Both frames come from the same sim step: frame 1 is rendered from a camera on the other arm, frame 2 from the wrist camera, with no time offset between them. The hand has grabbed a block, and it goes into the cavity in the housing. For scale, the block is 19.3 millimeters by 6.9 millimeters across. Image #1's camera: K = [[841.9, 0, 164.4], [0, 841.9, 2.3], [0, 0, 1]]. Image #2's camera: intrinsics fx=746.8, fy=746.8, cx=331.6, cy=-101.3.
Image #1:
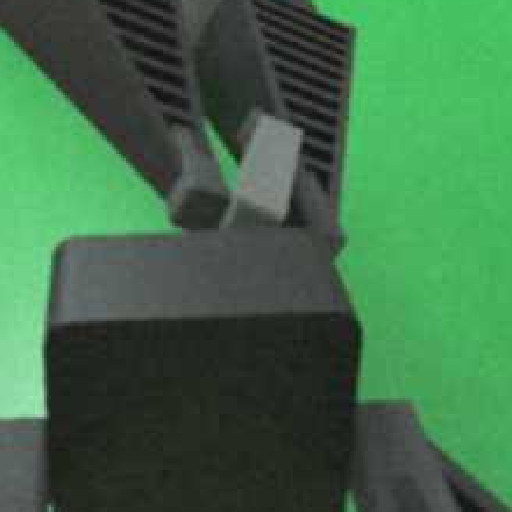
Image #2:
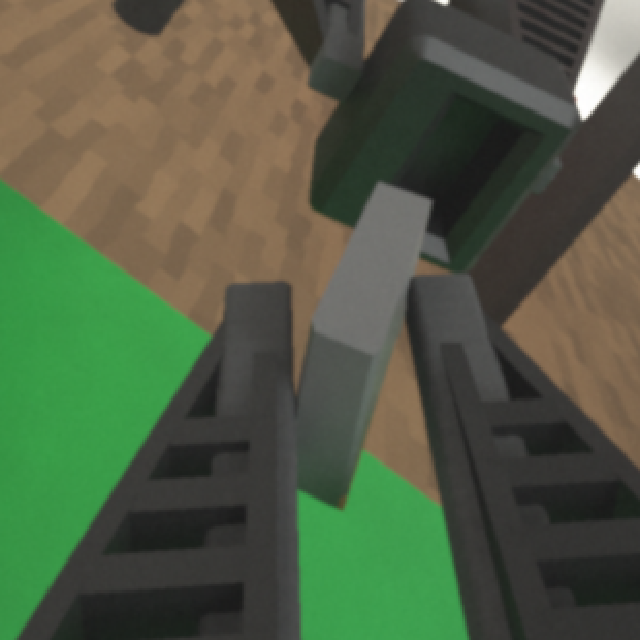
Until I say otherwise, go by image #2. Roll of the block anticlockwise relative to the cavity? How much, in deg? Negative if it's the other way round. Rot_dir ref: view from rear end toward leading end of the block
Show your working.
Across its leading end, its midline runs from [369, 246] to [412, 262]
Matched to the cavity, that would run from [371, 240] to [410, 268]
So it's rolled about 18° anticlockwise
Answer: 18
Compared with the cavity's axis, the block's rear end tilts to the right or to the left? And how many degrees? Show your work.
Leading end at [390, 254]
20 mm back along its center line: [344, 373]
If it were straight, that would be at [394, 408]
The difference has a component of 47.1 px to the left
At about 9.76 px/mm, that's 47.1 / 9.76 = 4.8 mm
Its rear end leans asin(4.8 / 20) = 14° that way, so its leading end points to the right
Answer: 14° left
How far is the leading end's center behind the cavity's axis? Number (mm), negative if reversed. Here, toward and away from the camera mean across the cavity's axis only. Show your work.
Image #2: leading end at [390, 254], cavity at [451, 181]
Image #1: leading end at [236, 261], cavity at [169, 362]
Let g be the gap along the axis, d the offset away from image #2's camera, and s the offset to the right in image #2
s ≈ -9.2 mm
In image #2 it looks 7.9 mm out along the axis: 0.65 g + 0.76 d + 0.04 s = 7.9
In image #1 it looks 11.9 mm out along the axis: 0.67 g - 0.59 d + 0.46 s = 11.9
Solving: g = 19.2 mm, d = -5.5 mm
Answer: -5.5
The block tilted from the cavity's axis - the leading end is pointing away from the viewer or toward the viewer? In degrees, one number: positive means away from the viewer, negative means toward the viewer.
11
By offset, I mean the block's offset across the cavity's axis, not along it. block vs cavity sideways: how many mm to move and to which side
9.2 mm, right
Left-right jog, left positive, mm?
-9.2 mm
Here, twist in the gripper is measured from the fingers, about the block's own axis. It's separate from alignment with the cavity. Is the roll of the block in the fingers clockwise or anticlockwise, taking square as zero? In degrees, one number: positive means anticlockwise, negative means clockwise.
-10
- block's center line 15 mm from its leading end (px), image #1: [252, 203]
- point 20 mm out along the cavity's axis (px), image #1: [159, 259]
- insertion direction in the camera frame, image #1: [0.07, 0.32, -0.95]
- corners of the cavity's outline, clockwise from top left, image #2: [457, 106], [527, 139], [445, 250], [378, 220]
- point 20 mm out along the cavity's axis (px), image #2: [466, 289]
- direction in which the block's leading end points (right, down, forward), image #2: [0.31, -0.17, 0.94]
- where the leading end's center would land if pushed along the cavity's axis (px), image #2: [388, 154]
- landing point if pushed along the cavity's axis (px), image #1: [260, 361]
